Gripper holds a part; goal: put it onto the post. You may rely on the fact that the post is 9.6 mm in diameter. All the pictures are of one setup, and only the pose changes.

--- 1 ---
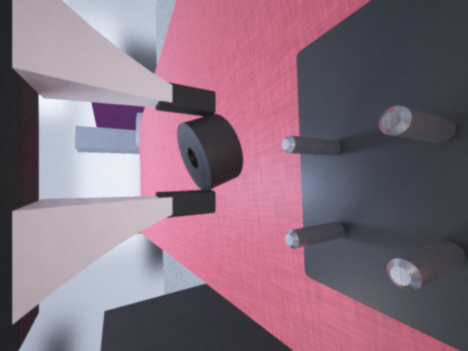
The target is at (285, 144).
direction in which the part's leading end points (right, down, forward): [0.81, -0.36, 0.46]

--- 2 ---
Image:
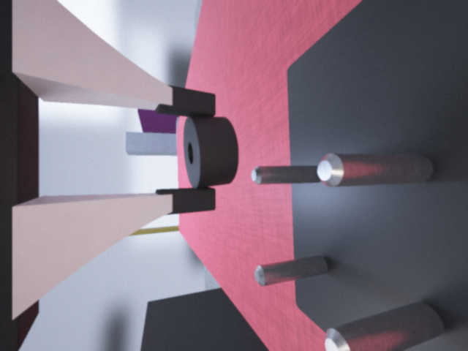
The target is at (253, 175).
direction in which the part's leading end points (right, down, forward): [0.91, -0.10, 0.40]

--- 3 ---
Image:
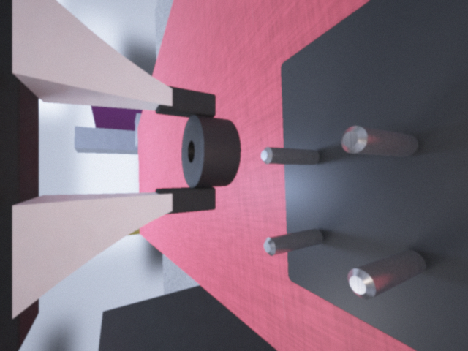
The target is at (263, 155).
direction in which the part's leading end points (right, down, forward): [0.87, 0.00, 0.49]

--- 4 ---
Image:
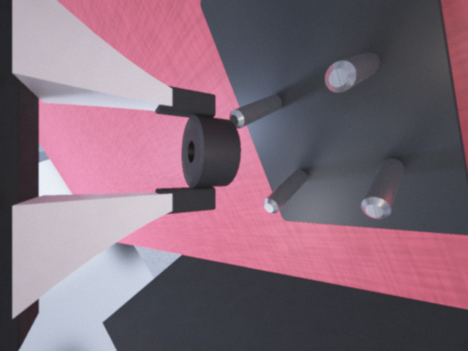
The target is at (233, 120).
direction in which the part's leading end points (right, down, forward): [0.87, 0.00, 0.49]

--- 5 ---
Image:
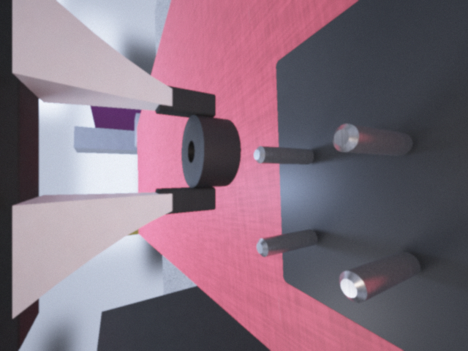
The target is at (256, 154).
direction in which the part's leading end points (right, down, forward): [0.87, 0.00, 0.49]

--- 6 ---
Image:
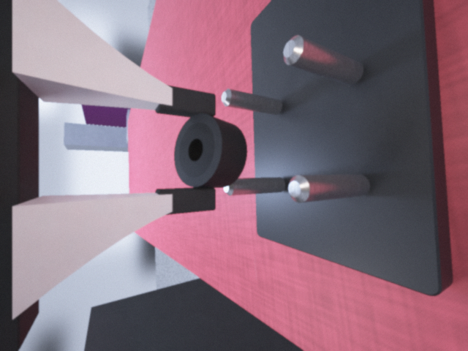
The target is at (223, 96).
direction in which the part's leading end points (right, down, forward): [0.65, 0.08, 0.75]

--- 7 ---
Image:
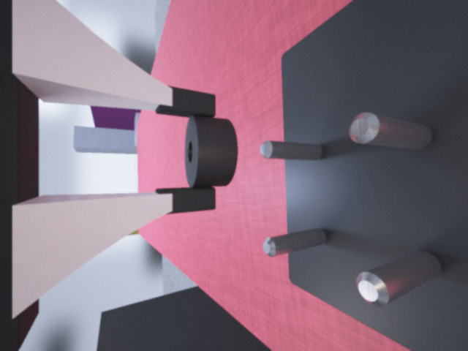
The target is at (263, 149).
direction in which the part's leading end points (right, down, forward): [0.93, -0.01, 0.38]

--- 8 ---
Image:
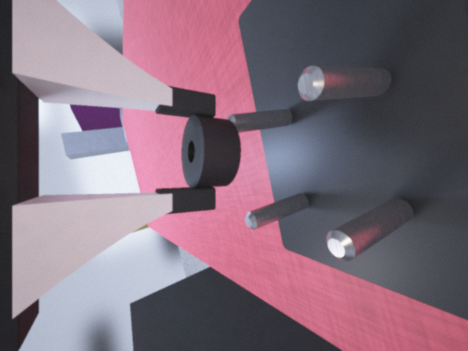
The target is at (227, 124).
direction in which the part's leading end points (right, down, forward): [0.87, 0.00, 0.49]
